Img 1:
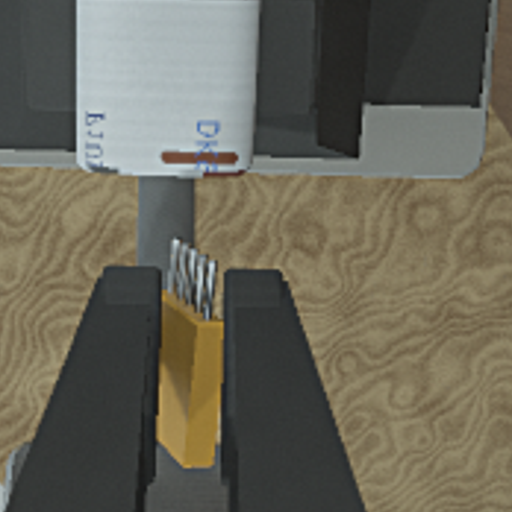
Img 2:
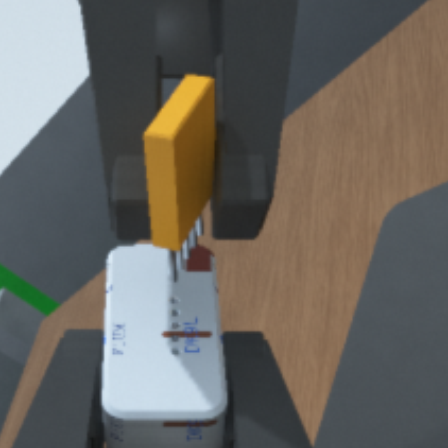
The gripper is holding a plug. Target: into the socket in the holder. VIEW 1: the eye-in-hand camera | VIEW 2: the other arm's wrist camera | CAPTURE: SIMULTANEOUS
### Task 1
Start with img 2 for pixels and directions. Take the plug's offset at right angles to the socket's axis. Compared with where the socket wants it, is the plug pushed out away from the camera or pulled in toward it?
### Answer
Pushed out
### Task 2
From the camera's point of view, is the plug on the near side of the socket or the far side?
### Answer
The far side.
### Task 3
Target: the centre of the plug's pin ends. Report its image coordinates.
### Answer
(187, 256)
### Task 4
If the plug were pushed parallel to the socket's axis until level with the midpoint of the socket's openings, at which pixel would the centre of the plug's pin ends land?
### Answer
(184, 313)
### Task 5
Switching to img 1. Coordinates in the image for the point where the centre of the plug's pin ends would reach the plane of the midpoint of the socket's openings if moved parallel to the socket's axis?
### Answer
(198, 149)
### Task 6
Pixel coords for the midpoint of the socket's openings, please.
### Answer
(184, 145)
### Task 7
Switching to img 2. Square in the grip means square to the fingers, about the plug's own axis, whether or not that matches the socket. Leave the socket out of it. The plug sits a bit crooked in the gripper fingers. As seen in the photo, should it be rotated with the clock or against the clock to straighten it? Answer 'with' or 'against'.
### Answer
against
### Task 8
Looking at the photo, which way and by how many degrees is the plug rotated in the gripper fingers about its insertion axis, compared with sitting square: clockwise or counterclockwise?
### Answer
clockwise, 22°
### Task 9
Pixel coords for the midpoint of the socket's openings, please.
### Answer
(174, 324)
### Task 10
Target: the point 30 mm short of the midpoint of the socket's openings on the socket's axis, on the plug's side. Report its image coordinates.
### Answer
(180, 142)
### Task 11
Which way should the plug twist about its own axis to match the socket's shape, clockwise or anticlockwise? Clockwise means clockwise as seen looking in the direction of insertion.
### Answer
anticlockwise
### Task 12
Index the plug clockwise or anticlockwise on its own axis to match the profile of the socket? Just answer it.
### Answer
anticlockwise
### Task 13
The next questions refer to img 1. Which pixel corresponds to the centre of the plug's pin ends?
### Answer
(194, 249)
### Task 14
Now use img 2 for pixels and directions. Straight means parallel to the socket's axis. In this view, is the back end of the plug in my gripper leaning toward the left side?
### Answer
Yes
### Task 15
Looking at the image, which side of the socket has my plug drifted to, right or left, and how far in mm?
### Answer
Right, 1.4 mm
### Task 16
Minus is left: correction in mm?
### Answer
-1.4 mm
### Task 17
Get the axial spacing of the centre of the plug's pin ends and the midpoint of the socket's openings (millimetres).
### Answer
10.7 mm
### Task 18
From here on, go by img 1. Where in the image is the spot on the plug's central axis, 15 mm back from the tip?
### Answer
(181, 380)
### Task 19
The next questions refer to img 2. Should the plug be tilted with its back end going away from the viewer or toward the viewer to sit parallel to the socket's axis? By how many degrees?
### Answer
toward, 2°
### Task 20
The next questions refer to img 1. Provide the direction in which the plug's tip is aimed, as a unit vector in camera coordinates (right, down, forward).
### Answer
[0.10, -0.96, -0.28]
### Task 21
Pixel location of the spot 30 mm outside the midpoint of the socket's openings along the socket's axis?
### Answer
(176, 407)
